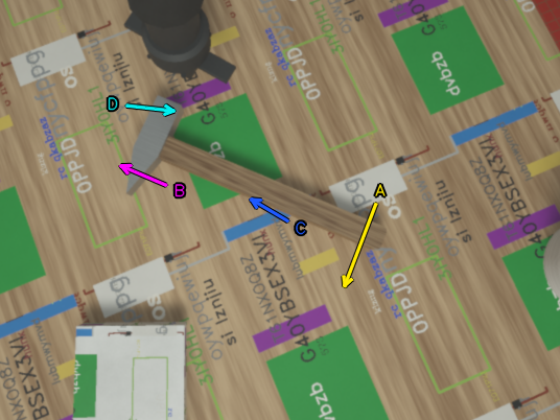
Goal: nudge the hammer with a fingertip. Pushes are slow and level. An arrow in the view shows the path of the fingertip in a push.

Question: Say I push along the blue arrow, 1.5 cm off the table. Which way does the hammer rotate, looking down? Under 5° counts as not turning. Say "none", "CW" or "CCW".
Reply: none
